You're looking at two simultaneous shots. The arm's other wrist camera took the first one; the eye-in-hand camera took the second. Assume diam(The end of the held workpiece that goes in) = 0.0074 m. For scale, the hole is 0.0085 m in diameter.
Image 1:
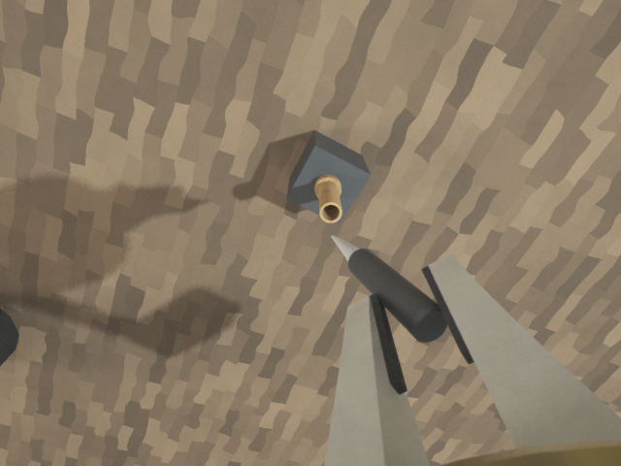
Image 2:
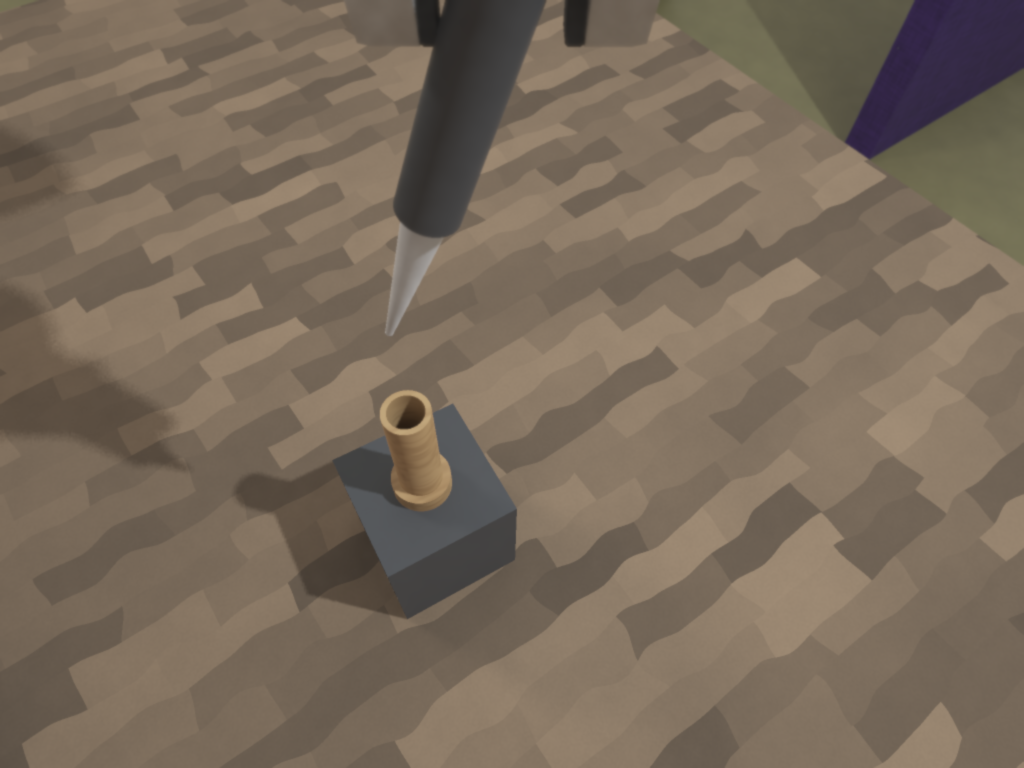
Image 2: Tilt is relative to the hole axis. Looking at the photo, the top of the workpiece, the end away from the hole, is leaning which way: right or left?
right
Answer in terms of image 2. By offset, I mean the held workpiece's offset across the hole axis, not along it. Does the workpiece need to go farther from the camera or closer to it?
Closer to the camera, by 1 mm.
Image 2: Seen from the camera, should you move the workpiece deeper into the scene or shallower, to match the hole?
Shallower
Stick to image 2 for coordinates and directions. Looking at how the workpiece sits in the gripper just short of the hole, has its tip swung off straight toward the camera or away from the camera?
Its tip has swung 6° away from the camera.
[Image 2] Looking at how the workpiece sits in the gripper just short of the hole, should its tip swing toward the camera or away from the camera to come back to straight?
Its tip should swing 6° toward the camera.
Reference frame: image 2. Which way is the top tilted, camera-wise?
Toward the camera.
